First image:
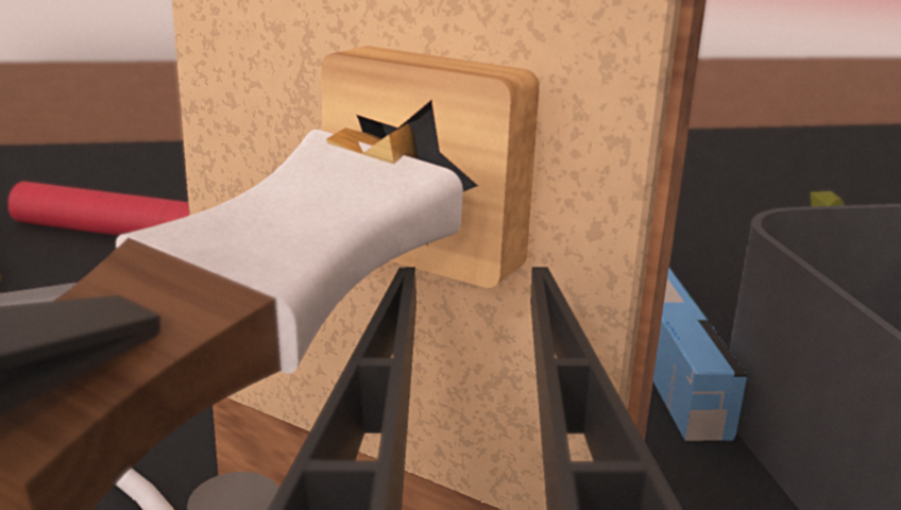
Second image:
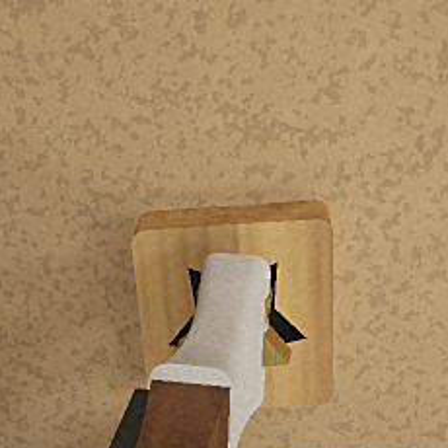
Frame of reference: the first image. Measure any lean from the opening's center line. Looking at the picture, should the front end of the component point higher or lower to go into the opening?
lower

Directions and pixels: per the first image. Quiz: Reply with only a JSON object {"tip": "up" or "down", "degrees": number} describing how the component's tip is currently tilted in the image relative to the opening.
{"tip": "up", "degrees": 7}

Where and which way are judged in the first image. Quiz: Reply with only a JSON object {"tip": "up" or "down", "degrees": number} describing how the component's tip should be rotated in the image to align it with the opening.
{"tip": "down", "degrees": 7}

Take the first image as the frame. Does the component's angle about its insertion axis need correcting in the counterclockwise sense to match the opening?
Yes.

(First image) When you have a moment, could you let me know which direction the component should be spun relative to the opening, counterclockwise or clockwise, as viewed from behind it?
Counterclockwise

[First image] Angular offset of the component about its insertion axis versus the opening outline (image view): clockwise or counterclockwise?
clockwise

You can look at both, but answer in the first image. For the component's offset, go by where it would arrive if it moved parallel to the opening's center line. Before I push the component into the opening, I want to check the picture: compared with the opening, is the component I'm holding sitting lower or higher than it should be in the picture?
higher

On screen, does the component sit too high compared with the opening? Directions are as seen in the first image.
Yes

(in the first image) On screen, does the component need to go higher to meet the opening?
No

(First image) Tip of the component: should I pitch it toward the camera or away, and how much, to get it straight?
Away, 3°
